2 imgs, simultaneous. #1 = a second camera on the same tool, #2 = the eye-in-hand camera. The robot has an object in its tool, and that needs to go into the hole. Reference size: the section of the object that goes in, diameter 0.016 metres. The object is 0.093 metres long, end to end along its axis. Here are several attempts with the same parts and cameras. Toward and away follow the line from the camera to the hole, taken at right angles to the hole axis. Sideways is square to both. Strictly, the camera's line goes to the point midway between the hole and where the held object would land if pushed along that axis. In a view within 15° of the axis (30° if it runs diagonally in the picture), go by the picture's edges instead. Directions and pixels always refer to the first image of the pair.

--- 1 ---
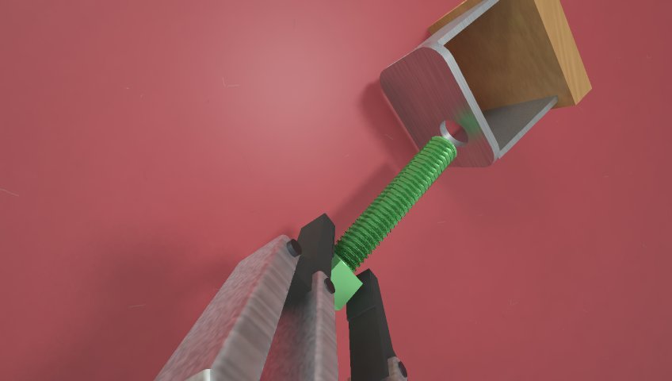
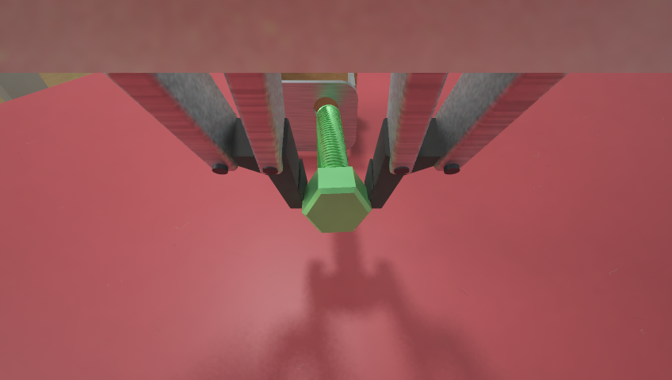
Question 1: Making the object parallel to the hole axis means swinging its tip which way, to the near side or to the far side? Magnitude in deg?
near side, 2°
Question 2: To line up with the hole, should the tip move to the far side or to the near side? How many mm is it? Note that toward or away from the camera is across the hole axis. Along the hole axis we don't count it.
near side, 1.2 mm

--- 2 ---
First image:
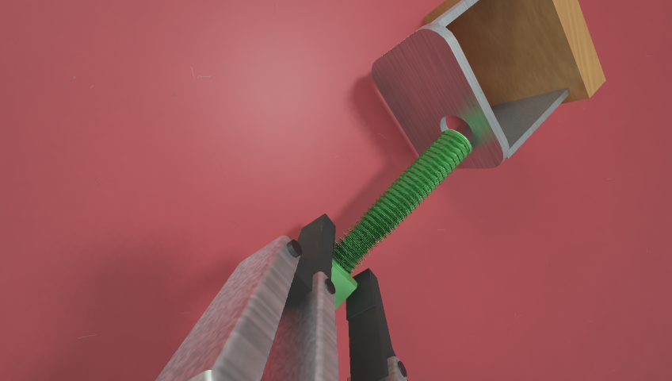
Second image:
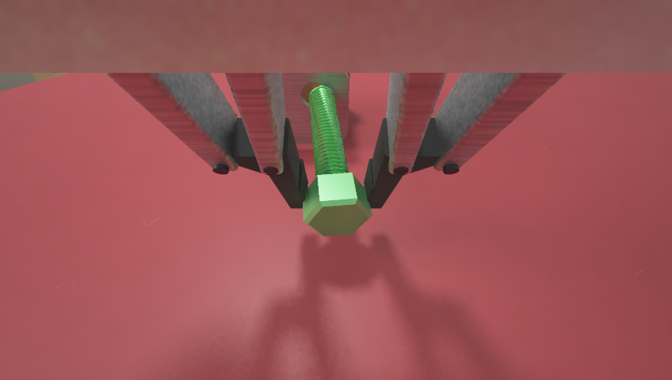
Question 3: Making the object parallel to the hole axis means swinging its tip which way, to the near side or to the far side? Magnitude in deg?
far side, 11°
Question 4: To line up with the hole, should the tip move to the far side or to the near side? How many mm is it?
near side, 2.2 mm

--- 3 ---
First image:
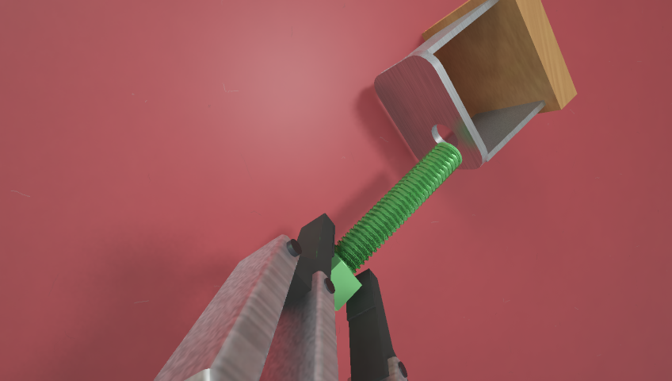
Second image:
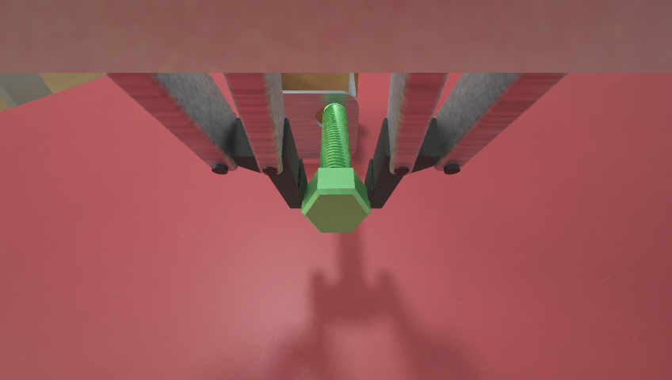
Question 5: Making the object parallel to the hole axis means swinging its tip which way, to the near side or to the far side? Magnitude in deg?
near side, 3°
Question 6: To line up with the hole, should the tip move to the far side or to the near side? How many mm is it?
far side, 4.5 mm

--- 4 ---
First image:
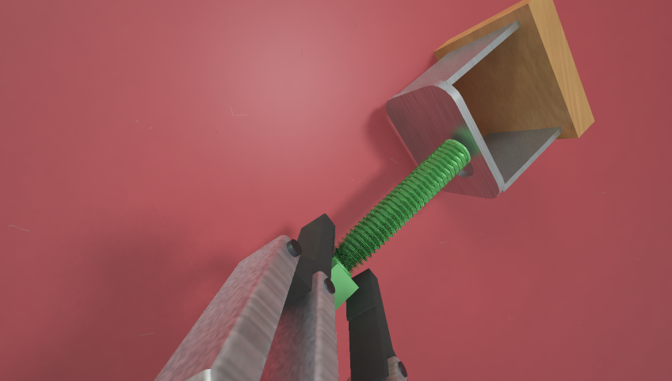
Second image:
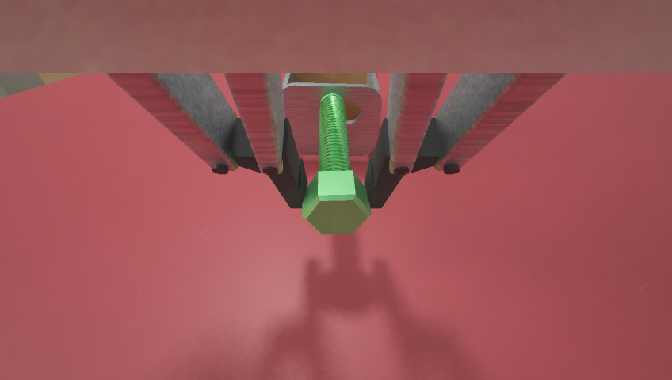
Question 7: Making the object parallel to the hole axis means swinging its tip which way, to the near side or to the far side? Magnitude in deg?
far side, 3°
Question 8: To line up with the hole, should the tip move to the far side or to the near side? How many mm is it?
far side, 11.4 mm

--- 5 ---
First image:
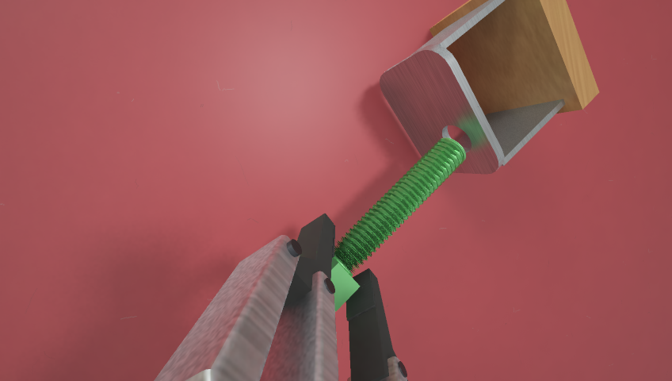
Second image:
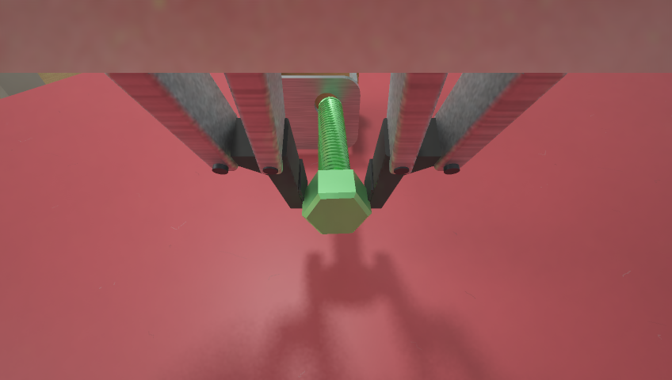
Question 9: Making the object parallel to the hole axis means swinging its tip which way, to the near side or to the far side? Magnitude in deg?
far side, 1°

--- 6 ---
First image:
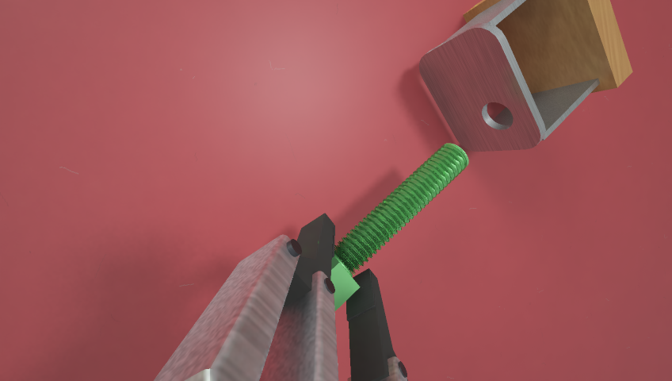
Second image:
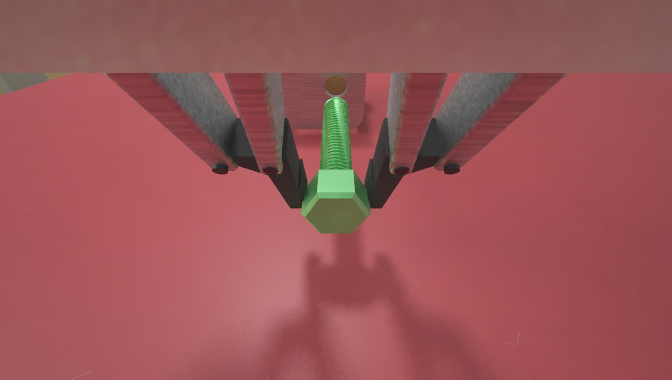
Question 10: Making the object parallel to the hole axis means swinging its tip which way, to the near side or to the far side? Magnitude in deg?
0°
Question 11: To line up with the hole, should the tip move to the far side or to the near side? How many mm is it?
0.0 mm
